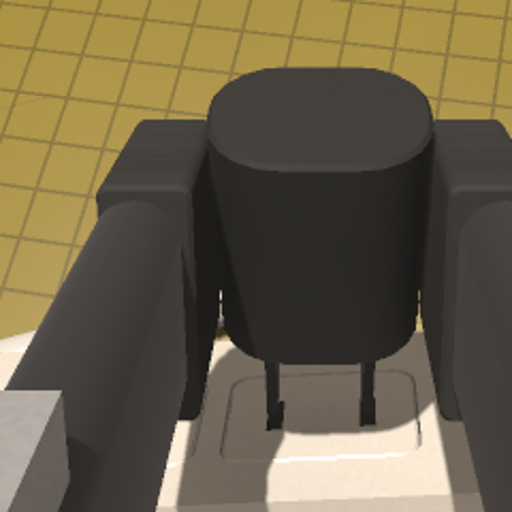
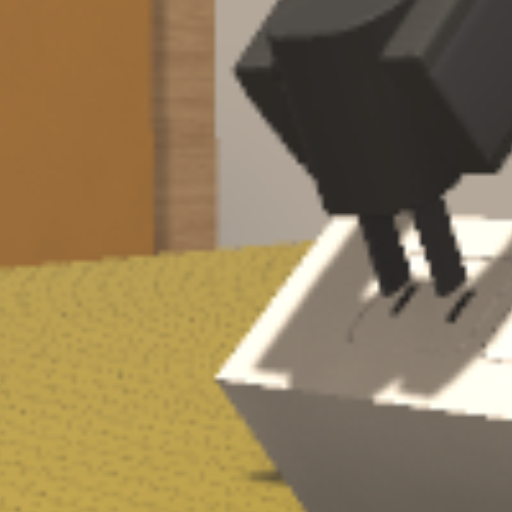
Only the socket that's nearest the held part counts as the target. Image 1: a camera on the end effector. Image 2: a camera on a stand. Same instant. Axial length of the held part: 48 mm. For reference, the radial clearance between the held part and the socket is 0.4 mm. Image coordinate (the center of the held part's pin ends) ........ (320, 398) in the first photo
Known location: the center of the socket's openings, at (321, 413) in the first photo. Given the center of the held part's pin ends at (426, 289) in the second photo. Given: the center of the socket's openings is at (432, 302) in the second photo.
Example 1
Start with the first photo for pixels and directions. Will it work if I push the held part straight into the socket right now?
No. Tilt the held part's tail end 3 degrees left and 18 degrees away from the camera, pivoting on its leading end. Then slide it straight in.
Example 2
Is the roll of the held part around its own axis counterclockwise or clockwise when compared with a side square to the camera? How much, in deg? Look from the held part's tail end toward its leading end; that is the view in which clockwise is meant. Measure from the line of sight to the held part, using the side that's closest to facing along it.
0 degrees
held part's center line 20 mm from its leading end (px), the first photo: (320, 295)
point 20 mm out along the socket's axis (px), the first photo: (311, 284)
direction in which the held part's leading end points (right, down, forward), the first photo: [0.00, 0.75, 0.66]
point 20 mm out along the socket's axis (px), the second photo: (378, 213)
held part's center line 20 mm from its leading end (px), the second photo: (389, 176)
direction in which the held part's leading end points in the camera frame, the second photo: [0.35, 0.79, 0.50]
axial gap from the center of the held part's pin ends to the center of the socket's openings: 3 mm
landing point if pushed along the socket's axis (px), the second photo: (432, 301)
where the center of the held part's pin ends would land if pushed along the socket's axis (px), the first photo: (321, 414)
